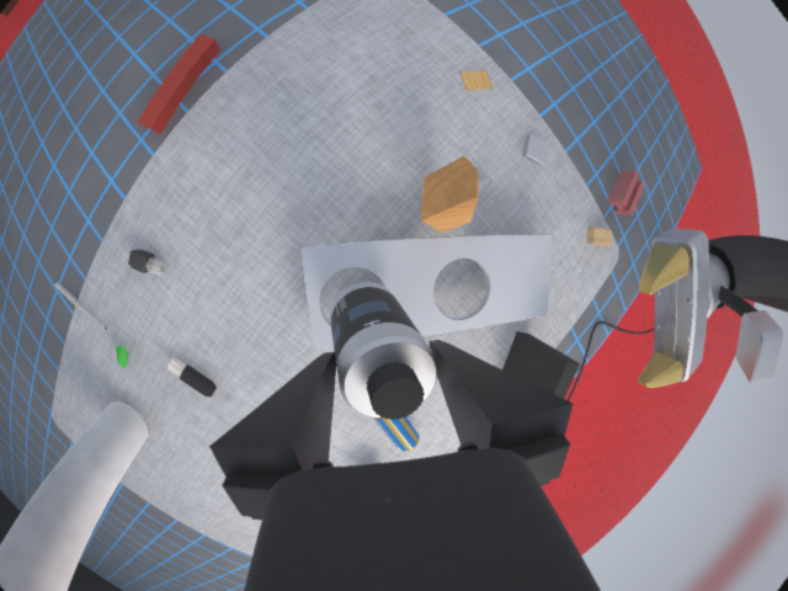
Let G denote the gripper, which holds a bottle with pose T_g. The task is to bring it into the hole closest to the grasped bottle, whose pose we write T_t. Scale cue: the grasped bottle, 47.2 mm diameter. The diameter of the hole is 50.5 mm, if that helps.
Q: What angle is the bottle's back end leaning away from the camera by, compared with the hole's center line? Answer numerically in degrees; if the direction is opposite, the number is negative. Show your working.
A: Leading end at (364, 314)
50 mm back along its center line: (379, 352)
If it were straight, that would be at (376, 341)
The difference has a component of 11.6 px farther from the camera
At about 1.72 px/mm, that's 11.6 / 1.72 = 6.7 mm
Its back end leans asin(6.7 / 50) = 8° that way, so its leading end points closer to the camera
So: 8
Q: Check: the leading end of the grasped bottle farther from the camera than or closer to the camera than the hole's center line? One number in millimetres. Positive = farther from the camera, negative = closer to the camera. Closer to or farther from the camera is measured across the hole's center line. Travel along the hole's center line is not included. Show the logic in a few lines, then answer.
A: Leading end at (364, 314), hole at (354, 301)
Gap along the axis ≈ 16.8 mm
Pushed straight in, it lands at (361, 307)
Its miss has a component of 8.6 px farther from the camera
Scale that way ≈ 1.32 px/mm
Offset = 8.6 / 1.32 = 6.5 mm
So: 6.5
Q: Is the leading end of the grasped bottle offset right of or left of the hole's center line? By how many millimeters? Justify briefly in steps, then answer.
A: Leading end at (364, 314), hole at (354, 301)
Gap along the axis ≈ 16.8 mm
Pushed straight in, it lands at (361, 307)
Its miss has a component of 5.0 px right
Scale that way ≈ 1.37 px/mm
Offset = 5.0 / 1.37 = 3.6 mm
So: 3.6 mm right
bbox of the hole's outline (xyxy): [319, 267, 388, 334]
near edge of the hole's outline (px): (341, 269)
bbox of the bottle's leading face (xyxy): [332, 284, 395, 342]
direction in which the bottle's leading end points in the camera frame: [-0.23, -0.37, 0.90]
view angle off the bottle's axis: 26°
